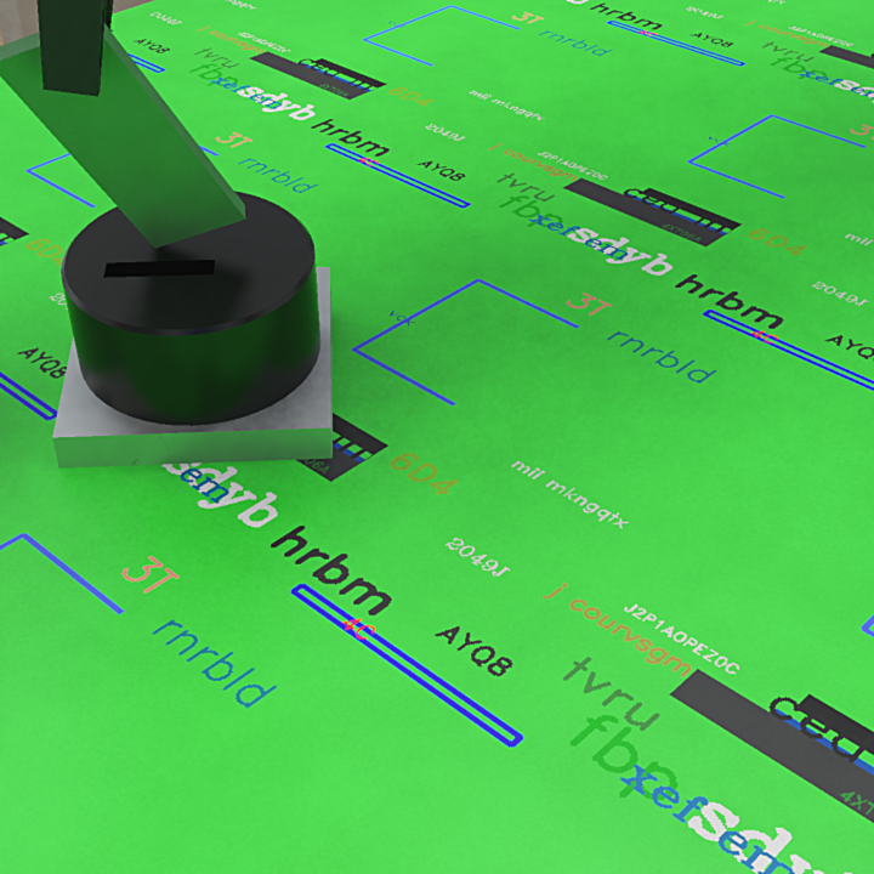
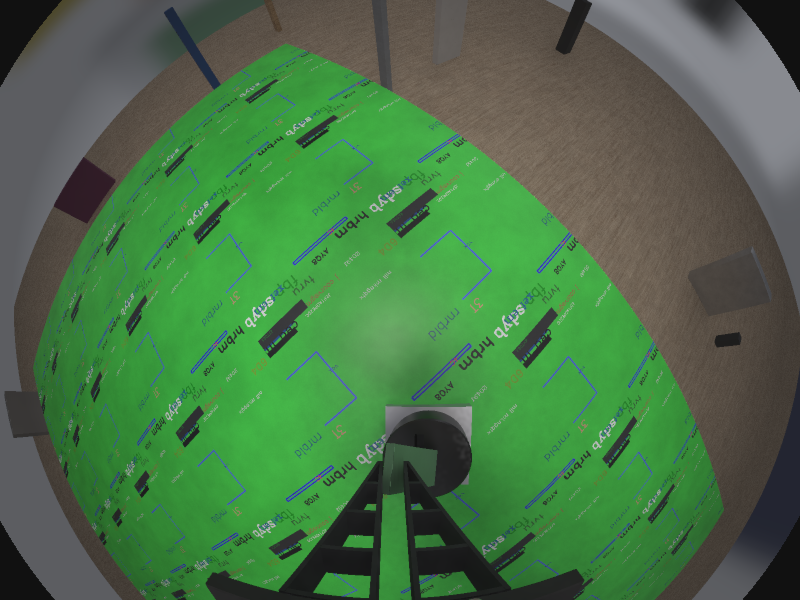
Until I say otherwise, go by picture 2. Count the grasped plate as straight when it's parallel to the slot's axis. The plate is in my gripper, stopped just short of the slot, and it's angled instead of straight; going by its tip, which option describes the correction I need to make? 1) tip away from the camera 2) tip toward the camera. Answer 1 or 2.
2
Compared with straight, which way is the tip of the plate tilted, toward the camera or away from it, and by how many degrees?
Away from the camera, 21°
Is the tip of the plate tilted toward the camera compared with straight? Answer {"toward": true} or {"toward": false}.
{"toward": false}
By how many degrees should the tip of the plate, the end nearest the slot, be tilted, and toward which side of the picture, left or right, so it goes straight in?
18° to the left
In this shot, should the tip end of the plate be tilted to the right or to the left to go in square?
It should be tilted to the left.
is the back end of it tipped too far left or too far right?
left
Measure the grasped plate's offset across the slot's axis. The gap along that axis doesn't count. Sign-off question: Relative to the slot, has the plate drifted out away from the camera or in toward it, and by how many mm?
Out away from the camera, 9 mm
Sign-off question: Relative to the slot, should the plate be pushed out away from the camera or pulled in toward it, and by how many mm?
In toward the camera, 9 mm
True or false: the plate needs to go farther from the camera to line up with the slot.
False
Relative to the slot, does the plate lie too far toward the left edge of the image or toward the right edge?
It lies too far toward the right edge.
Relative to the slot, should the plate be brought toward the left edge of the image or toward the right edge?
It should be brought toward the left edge.
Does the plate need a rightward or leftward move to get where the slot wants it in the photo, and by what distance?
Leftward, 10 mm
